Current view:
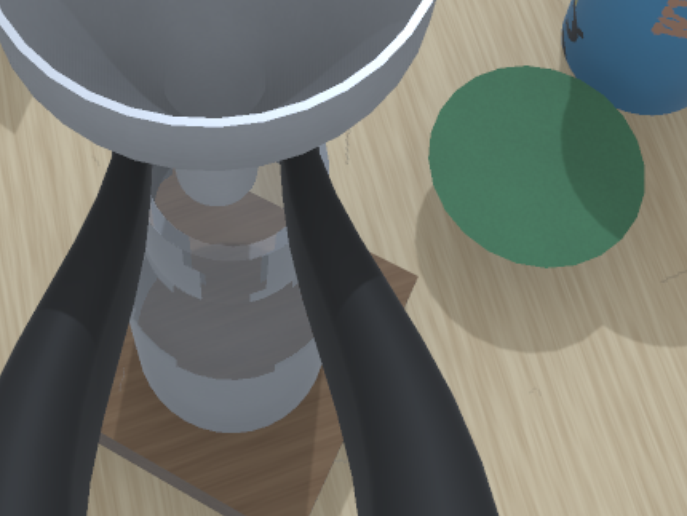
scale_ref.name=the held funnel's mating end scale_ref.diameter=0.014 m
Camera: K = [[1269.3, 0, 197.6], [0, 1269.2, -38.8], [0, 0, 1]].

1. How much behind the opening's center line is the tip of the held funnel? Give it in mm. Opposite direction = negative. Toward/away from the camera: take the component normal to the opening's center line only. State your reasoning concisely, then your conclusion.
Leading end at (216, 167), opening at (229, 163)
Gap along the axis ≈ 2.6 mm
Pushed straight in, it lands at (217, 174)
Its miss has a component of 9.9 px toward the viewer
Scale that way ≈ 6.84 px/mm
Offset = 9.9 / 6.84 = 1.4 mm
Answer: -1.4
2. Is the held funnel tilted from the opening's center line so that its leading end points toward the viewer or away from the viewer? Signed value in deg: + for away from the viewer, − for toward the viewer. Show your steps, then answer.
If it were straight, the held funnel would be seen about 21° from end-on
It's seen about 21° from end-on
Its top leans 21 - 21 = 0°
Answer: 0
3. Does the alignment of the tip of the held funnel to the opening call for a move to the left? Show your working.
Leading end at (216, 167), opening at (229, 163)
Gap along the axis ≈ 2.6 mm
Pushed straight in, it lands at (217, 174)
Its miss has a component of 12.8 px to the left
Scale that way ≈ 7.22 px/mm
Offset = 12.8 / 7.22 = 1.8 mm
Answer: no
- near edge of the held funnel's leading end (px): (217, 206)
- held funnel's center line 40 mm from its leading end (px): (212, 32)
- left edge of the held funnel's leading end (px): (176, 167)
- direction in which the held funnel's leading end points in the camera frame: [0.02, 0.51, 0.86]
